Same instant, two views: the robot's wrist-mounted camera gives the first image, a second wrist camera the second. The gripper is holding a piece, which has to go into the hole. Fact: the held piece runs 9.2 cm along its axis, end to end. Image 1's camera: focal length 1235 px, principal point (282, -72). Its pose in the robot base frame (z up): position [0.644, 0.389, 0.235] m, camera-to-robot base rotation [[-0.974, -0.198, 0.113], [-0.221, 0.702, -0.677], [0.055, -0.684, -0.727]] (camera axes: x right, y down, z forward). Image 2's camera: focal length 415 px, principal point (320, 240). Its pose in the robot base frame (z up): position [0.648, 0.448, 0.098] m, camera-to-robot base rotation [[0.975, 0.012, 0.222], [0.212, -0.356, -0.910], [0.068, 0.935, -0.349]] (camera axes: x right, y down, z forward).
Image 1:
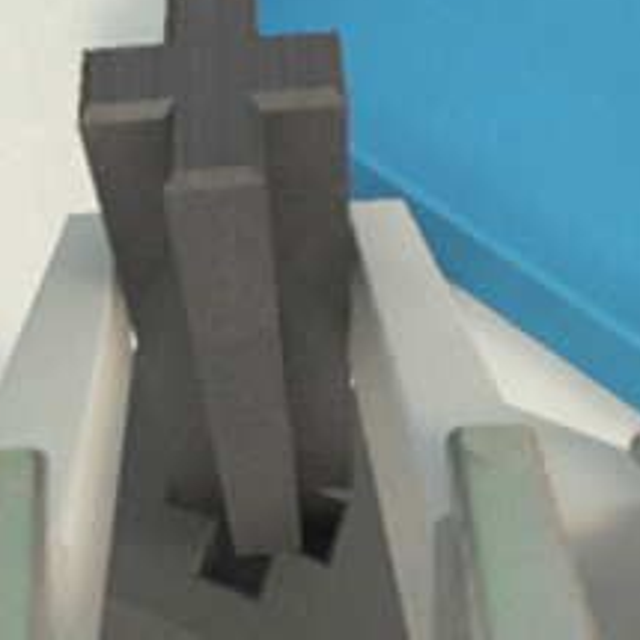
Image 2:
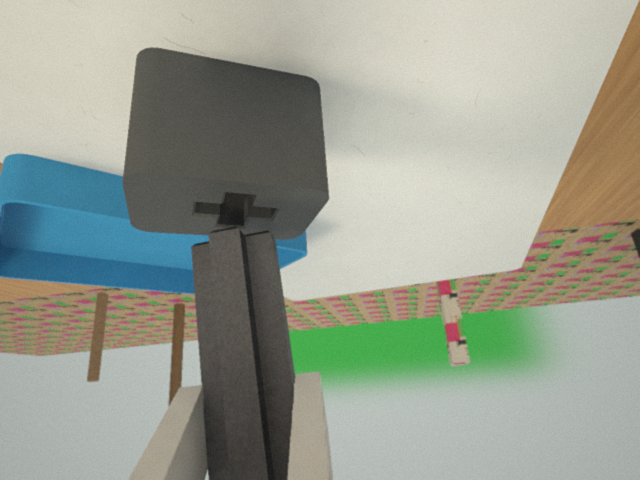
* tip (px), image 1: (264, 466)
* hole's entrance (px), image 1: (256, 499)
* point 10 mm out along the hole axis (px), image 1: (259, 475)
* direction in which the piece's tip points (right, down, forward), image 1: [0.04, 0.71, 0.70]
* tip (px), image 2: (234, 240)
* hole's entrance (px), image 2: (235, 212)
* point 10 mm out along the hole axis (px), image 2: (235, 241)
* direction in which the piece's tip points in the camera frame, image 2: [-0.17, -0.94, 0.31]
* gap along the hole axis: 8.9 mm
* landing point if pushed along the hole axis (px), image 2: (234, 214)
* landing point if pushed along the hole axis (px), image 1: (262, 487)
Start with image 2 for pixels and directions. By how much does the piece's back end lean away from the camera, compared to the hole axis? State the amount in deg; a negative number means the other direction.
1
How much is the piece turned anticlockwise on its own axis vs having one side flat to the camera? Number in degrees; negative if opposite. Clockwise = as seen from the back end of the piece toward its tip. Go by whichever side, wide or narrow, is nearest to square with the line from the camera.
13
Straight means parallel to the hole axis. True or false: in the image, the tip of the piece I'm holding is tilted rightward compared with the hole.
False
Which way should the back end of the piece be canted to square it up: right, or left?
It should be canted left.
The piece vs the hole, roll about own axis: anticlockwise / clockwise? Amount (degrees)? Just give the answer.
23° anticlockwise
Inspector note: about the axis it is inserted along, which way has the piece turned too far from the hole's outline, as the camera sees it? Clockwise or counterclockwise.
counterclockwise
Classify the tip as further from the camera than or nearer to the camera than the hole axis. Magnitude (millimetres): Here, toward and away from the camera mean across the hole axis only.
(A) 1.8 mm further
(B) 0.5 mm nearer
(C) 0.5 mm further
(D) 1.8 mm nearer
A
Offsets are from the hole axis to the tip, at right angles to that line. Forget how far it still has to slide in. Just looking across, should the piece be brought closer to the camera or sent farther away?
closer
